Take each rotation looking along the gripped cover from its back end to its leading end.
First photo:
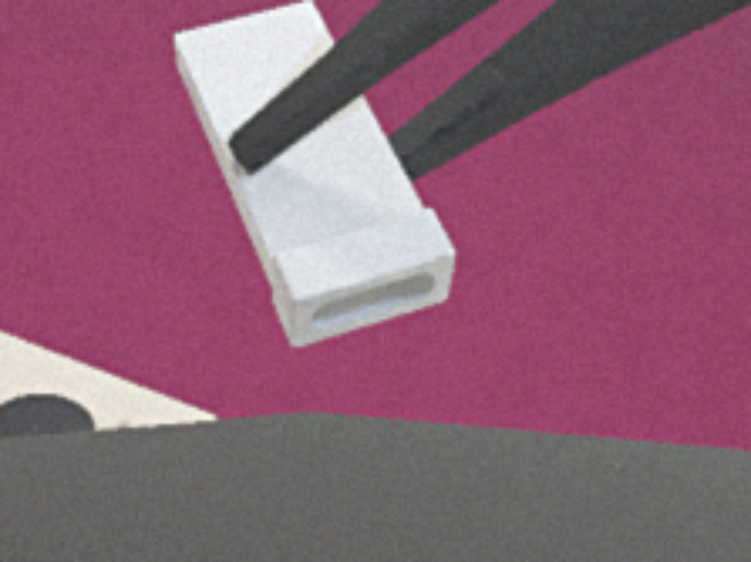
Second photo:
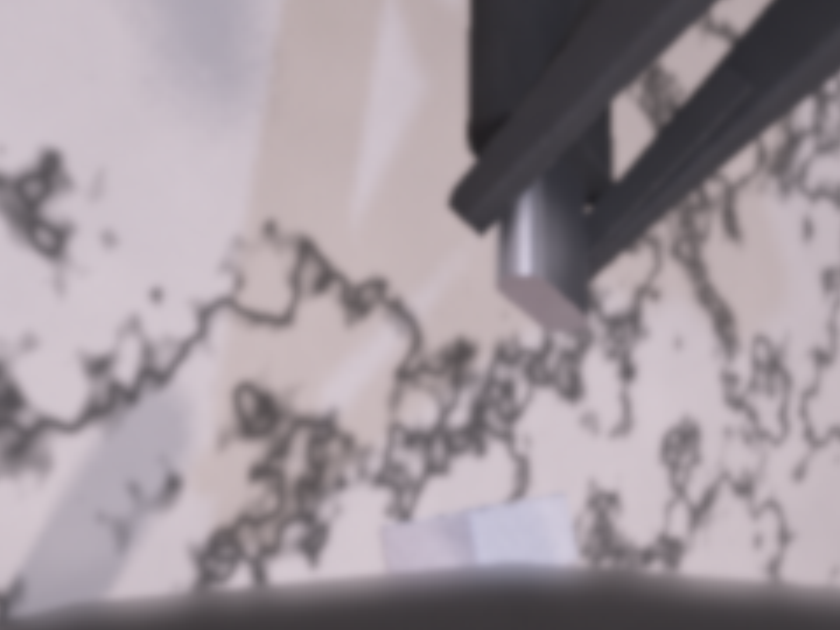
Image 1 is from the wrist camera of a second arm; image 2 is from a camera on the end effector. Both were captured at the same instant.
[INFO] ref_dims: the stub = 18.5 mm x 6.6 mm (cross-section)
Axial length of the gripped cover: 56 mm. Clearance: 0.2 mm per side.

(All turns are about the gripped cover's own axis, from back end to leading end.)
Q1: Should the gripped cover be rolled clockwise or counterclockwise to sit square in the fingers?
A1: Clockwise
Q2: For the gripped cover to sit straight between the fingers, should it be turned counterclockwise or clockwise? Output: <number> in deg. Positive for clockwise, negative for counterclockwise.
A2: 27.0
